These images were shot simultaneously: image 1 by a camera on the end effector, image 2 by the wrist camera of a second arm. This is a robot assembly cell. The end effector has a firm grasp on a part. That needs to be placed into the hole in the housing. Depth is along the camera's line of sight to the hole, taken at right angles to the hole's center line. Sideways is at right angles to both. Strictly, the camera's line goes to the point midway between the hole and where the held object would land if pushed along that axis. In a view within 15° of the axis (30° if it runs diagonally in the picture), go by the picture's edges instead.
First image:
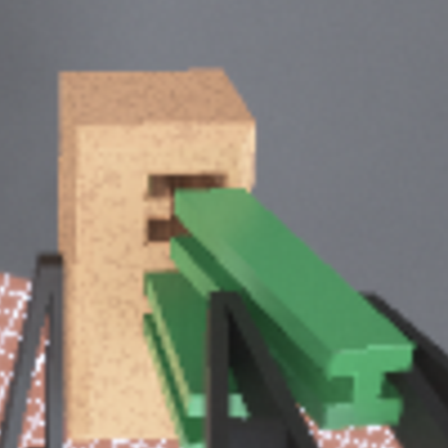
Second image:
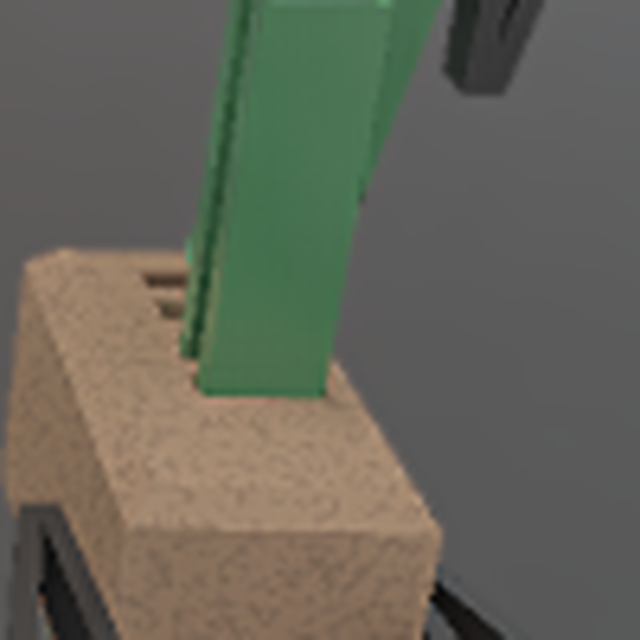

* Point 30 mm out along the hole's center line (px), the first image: (237, 324)
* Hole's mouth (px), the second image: (210, 295)
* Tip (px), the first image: (205, 222)
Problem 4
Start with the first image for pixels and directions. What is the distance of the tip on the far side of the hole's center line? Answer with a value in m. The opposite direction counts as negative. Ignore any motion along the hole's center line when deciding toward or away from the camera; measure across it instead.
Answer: 0.0022
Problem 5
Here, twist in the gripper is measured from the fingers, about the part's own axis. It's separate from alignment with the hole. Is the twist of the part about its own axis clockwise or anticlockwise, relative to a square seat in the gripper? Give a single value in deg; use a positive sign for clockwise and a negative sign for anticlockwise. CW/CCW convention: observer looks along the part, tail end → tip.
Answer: 0
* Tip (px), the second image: (245, 291)
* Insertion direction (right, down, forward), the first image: [-0.04, -0.35, 0.94]
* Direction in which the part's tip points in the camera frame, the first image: [-0.24, -0.34, 0.91]
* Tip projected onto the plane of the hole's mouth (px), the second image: (243, 303)
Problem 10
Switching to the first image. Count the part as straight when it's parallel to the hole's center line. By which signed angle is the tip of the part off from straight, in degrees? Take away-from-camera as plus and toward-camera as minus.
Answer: -5°
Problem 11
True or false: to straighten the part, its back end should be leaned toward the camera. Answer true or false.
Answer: true
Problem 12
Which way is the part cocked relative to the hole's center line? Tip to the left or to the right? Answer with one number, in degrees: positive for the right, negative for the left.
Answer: -10
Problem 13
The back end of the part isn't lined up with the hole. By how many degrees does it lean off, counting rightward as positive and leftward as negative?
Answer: +10°
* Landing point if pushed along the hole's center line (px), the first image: (204, 219)
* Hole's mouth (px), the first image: (185, 209)
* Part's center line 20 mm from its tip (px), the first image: (276, 294)
